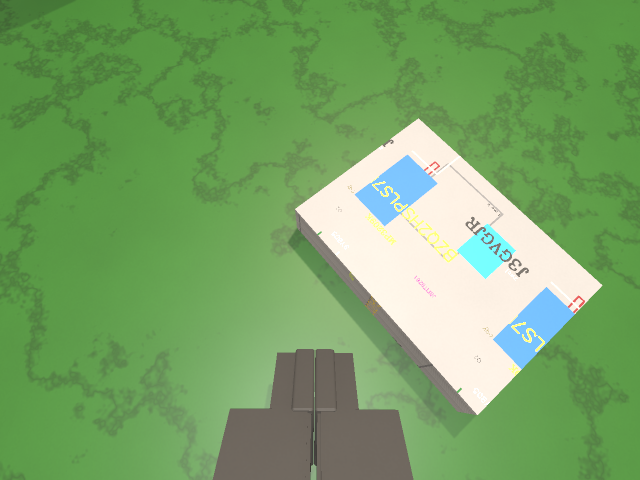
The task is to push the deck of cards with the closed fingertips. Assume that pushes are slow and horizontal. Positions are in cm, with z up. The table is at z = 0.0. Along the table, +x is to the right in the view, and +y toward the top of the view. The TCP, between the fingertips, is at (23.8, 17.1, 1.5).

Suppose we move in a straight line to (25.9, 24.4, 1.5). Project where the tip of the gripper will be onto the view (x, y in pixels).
(365, 188)

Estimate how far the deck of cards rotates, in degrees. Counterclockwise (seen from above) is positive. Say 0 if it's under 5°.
-27

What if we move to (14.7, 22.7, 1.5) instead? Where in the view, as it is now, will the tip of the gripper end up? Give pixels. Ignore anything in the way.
(85, 225)

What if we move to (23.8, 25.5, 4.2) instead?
(315, 126)

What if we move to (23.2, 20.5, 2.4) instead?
(297, 274)
